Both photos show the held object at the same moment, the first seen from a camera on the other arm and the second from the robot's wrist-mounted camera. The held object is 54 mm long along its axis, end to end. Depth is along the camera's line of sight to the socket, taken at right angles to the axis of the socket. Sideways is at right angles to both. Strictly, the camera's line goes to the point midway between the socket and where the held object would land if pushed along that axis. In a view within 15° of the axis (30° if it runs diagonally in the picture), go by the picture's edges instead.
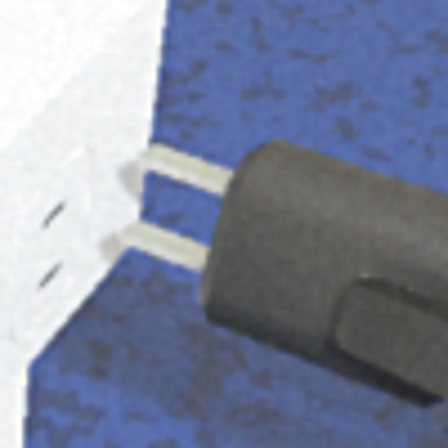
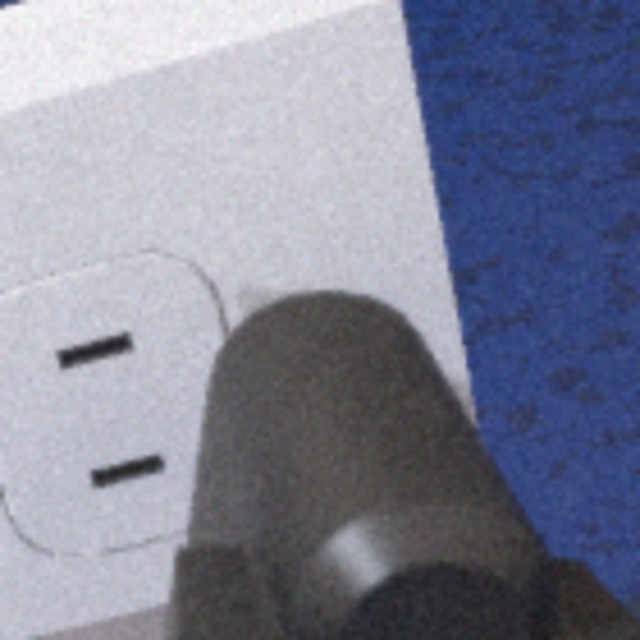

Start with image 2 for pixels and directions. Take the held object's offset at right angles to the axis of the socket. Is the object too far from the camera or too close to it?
Too close to the camera, by 3 mm.
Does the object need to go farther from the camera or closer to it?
Farther from the camera, by 3 mm.
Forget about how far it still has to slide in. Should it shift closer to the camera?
No
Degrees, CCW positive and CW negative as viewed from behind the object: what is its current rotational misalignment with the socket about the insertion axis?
-19°
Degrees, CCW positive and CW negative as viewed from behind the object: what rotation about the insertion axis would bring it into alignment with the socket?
19°
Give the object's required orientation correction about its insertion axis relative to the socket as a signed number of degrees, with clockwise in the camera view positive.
-19°
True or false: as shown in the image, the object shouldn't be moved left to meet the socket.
False
